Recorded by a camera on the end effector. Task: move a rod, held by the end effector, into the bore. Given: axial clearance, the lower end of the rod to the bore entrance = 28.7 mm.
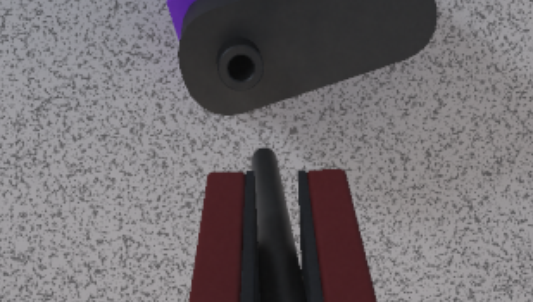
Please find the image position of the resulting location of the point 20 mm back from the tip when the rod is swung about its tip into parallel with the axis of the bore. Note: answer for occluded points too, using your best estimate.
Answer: (277, 213)
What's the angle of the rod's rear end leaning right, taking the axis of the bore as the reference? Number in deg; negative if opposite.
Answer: -1.9
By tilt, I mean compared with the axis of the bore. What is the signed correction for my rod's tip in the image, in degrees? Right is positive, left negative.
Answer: -1.9°
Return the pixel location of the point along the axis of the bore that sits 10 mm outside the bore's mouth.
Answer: (244, 80)
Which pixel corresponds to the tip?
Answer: (264, 161)
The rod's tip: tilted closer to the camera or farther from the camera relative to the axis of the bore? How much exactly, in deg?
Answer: 7.8° farther
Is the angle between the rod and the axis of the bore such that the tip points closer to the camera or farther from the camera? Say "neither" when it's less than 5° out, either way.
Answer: Farther
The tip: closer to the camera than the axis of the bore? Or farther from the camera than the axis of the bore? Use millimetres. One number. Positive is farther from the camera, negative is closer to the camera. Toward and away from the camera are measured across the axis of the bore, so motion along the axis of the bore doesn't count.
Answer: 10.9
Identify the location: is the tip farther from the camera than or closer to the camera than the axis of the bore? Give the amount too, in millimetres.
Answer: 10.9 mm farther
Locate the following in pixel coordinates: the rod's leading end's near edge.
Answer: (261, 148)
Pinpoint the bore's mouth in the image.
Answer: (241, 68)
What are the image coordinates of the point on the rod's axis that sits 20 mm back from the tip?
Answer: (269, 198)
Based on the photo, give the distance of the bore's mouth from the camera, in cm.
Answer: 14.8 cm
